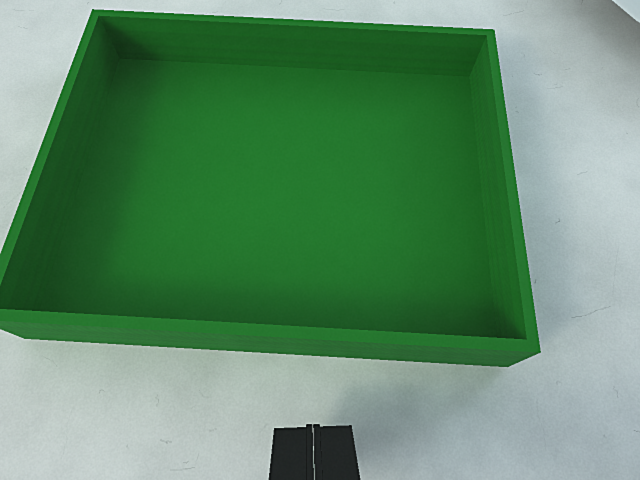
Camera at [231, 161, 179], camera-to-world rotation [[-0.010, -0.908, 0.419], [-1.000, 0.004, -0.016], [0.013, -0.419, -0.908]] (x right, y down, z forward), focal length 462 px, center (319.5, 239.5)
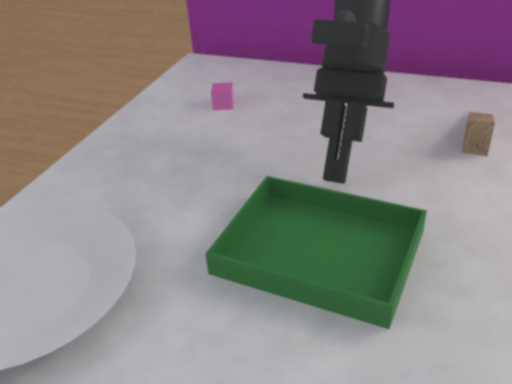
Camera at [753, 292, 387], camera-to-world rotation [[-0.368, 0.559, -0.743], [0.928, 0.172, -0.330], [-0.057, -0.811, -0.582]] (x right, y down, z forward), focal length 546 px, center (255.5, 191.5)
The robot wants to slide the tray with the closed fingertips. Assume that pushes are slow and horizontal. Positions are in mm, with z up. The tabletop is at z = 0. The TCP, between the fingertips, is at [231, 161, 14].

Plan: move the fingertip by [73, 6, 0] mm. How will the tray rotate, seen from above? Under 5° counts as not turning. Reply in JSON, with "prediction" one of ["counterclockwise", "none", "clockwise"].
{"prediction": "none"}
